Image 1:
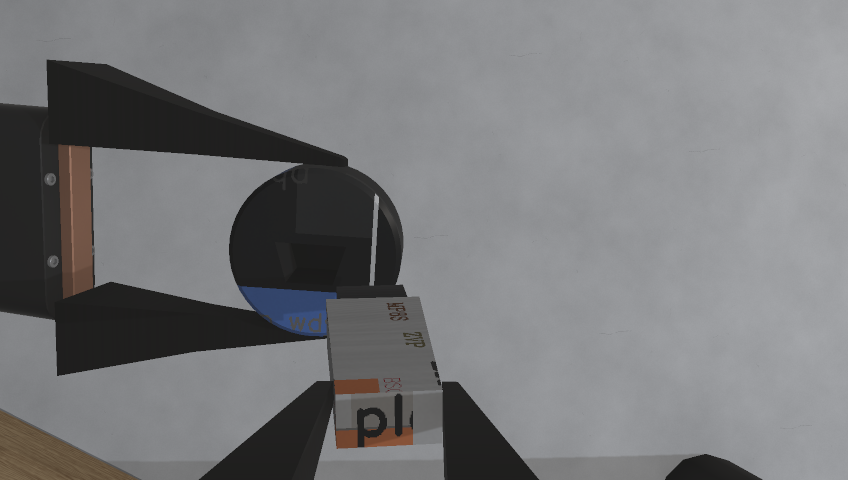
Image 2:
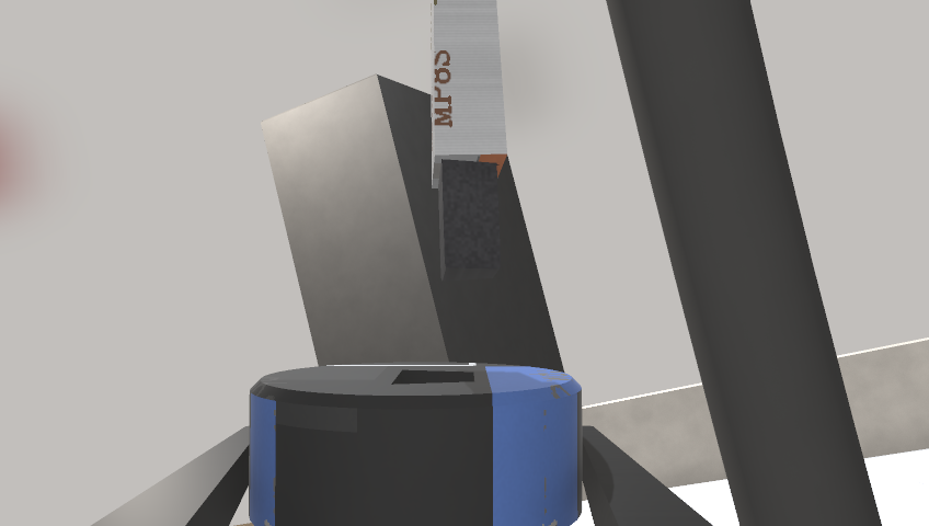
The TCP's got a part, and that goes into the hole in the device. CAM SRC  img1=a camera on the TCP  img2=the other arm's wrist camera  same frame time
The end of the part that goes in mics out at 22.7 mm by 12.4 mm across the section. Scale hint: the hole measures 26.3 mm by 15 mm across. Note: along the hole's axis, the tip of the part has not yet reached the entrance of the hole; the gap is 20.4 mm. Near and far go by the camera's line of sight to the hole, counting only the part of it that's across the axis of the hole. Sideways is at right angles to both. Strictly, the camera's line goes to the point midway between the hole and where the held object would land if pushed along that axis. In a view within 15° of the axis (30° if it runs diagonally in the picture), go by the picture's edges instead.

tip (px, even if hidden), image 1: (369, 302)
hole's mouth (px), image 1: (309, 264)
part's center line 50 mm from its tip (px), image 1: (377, 348)
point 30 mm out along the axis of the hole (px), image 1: (295, 285)
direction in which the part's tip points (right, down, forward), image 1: [-0.12, -0.17, 0.98]
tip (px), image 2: (470, 274)
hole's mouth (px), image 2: (435, 376)
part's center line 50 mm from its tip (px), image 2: (463, 64)
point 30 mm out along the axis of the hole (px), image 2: (435, 223)
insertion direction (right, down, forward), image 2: [0.00, 1.00, -0.03]
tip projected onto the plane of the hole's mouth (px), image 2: (470, 365)
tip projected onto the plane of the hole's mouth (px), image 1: (374, 286)

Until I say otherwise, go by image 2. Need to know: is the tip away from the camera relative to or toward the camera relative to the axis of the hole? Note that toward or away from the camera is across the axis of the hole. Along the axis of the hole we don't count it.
away

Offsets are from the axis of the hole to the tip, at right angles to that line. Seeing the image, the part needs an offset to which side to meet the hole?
The left

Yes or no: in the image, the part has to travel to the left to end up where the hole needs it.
Yes

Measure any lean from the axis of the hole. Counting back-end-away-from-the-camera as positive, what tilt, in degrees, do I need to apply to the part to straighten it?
-7 degrees

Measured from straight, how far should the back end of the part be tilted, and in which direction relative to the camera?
7°, toward the camera

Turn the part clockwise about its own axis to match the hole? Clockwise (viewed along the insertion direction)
yes

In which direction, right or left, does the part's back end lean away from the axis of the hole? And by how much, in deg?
left, 2°

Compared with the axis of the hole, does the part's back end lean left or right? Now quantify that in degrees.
left, 2°
